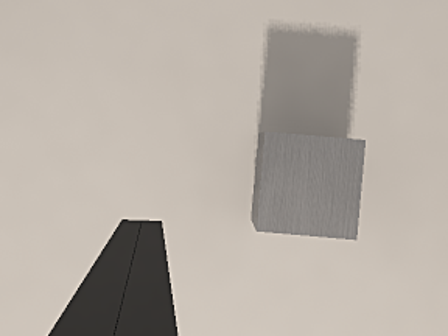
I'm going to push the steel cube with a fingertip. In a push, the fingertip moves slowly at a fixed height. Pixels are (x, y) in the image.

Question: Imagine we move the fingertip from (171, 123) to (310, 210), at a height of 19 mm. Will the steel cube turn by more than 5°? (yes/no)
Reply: yes
